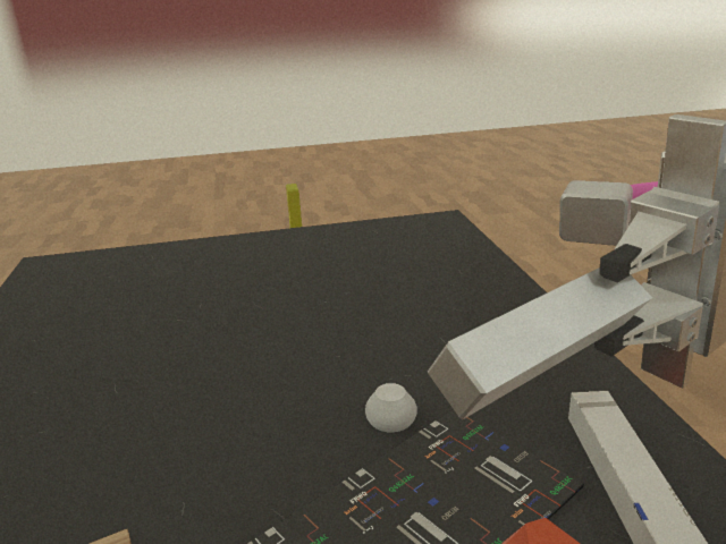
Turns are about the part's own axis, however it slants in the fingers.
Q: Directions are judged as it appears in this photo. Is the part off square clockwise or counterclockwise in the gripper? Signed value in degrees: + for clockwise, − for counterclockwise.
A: 32
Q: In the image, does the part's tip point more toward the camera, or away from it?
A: toward
